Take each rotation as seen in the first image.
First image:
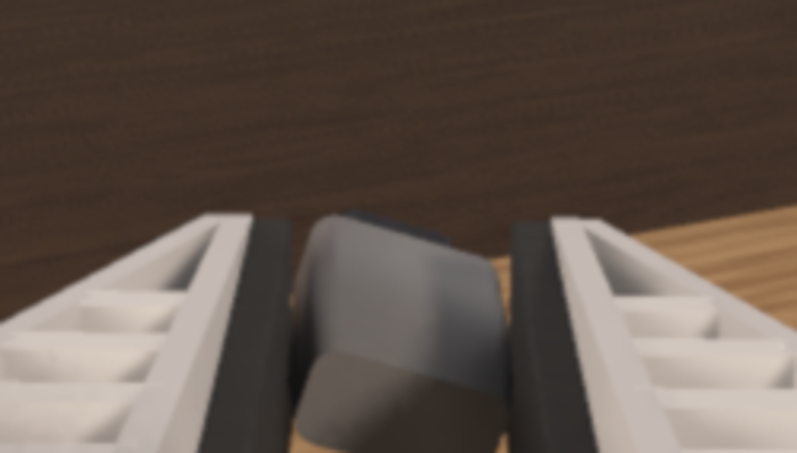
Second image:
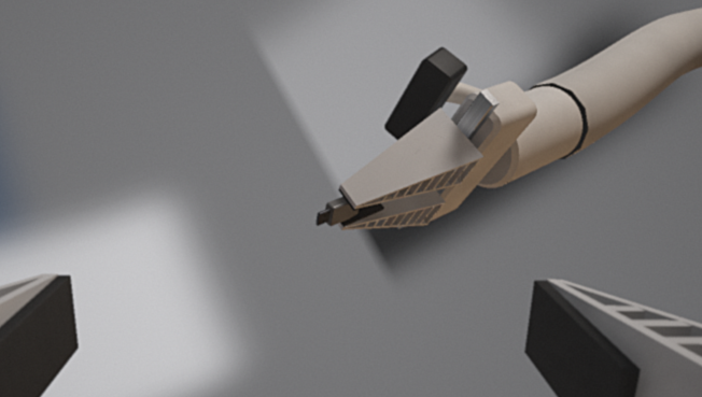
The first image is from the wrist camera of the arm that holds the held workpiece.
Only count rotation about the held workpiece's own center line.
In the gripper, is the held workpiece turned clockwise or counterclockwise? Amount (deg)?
Clockwise, 17°
